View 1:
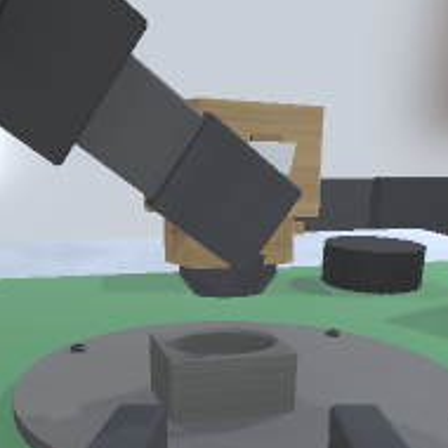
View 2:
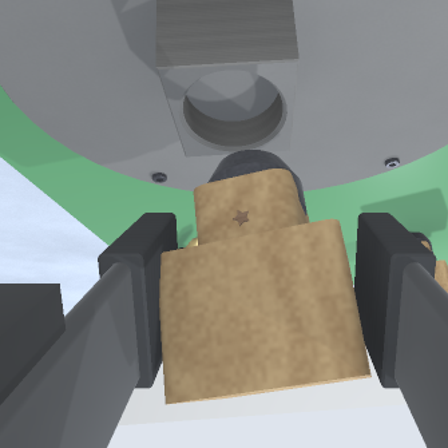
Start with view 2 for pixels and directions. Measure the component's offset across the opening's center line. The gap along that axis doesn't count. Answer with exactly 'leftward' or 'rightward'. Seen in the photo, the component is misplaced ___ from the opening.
rightward
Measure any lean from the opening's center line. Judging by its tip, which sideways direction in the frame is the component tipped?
Left
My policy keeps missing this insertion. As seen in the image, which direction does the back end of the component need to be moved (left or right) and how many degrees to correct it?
Left, 4 degrees
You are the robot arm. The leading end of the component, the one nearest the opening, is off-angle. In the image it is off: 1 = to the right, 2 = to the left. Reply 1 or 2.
2
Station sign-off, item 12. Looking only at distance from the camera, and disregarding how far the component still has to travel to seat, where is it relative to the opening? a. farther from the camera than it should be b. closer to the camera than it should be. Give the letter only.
a
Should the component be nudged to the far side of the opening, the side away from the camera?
No
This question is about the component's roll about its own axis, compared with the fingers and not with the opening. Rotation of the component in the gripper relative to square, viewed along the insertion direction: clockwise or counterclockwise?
Counterclockwise
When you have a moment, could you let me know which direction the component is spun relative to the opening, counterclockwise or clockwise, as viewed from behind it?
Counterclockwise
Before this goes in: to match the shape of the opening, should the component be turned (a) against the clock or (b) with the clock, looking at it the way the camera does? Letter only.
b
